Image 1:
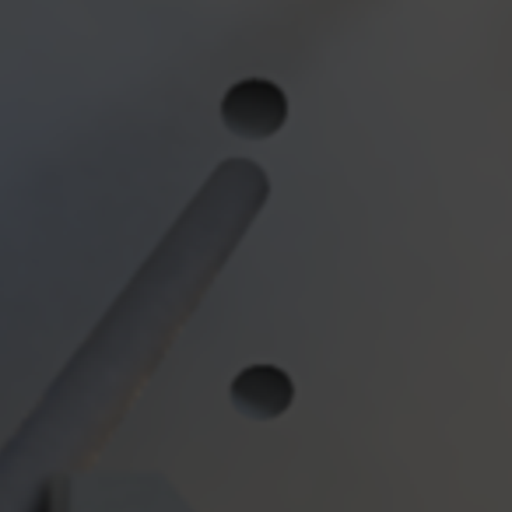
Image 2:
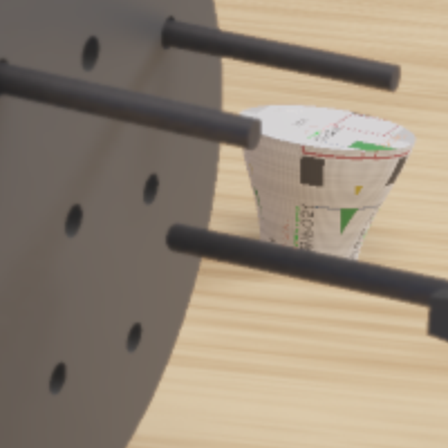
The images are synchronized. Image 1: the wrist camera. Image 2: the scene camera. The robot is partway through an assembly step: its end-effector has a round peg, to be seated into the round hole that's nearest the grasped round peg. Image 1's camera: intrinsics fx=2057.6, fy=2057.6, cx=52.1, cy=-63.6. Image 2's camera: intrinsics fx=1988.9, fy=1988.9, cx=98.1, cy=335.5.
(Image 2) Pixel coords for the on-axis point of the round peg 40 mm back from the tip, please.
x=394, y=284

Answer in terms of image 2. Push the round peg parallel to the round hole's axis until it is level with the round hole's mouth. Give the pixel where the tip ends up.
x=66, y=210

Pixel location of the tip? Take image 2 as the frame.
x=175, y=237

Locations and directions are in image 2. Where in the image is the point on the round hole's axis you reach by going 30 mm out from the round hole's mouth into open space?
x=253, y=266

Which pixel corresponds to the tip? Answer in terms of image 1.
x=240, y=185

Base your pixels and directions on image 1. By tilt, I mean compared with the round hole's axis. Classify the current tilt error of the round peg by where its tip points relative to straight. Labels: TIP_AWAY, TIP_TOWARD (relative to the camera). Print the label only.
TIP_AWAY

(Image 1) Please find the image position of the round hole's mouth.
x=254, y=109

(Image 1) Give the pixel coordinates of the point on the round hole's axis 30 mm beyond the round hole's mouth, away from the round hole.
x=299, y=291

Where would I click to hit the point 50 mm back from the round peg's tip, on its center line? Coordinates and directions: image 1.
x=9, y=510

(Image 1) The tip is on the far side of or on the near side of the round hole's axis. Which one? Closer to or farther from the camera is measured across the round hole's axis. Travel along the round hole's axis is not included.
near side

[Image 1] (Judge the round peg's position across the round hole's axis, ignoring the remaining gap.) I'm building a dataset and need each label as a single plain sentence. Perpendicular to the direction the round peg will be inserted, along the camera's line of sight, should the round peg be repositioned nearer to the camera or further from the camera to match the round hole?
It should be repositioned further from the camera.

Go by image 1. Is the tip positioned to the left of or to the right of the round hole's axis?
left

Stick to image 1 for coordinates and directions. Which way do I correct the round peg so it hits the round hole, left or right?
right

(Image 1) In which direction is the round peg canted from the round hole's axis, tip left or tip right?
right

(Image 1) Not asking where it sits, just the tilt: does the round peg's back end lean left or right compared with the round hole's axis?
left

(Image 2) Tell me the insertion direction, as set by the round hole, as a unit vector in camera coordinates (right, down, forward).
[-0.87, -0.24, 0.42]

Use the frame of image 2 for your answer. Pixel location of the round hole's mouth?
x=73, y=220

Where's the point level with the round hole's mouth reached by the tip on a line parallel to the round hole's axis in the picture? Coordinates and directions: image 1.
x=218, y=84

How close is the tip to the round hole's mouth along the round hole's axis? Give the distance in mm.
18.5 mm

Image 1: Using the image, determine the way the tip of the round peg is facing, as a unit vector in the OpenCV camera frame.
[0.31, -0.20, 0.93]

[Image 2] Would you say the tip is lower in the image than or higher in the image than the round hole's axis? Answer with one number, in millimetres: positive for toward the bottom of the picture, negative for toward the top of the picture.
-1.3

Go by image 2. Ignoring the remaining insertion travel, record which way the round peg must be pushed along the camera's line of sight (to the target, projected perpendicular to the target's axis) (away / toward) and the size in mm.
Away, 3.3 mm

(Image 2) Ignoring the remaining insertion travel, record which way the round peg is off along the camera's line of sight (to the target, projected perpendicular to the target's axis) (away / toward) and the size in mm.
Toward, 3.3 mm
